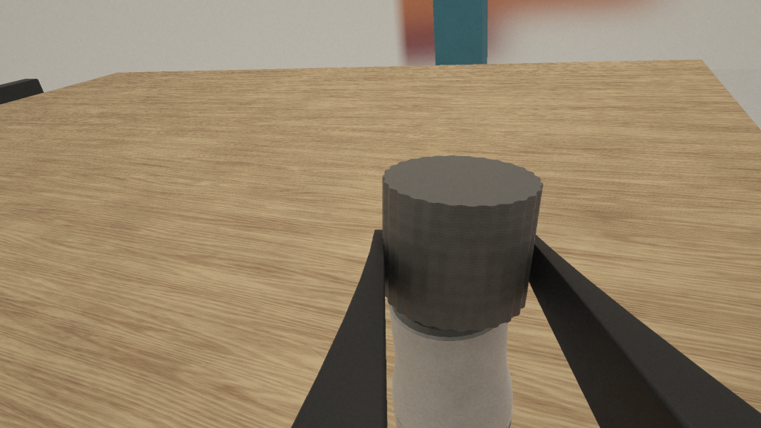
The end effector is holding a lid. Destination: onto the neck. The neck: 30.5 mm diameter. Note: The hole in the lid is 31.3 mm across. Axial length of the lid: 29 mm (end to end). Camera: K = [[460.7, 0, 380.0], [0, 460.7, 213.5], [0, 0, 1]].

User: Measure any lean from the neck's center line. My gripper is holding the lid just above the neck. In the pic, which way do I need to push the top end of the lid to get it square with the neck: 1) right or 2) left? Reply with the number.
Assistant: 2

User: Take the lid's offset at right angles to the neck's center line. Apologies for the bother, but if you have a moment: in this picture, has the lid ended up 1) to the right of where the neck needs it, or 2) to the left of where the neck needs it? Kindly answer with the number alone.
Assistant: 1

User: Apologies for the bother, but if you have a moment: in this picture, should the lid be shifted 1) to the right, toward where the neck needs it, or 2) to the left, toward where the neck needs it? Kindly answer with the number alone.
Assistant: 2

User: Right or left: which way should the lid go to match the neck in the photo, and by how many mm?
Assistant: Left, 1.4 mm

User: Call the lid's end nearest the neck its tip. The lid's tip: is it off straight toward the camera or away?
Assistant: Toward, by 6°.

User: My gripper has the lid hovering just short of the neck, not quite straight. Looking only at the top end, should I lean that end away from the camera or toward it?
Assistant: Toward the camera.

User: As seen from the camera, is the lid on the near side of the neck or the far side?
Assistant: near

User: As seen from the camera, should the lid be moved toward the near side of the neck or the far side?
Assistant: far
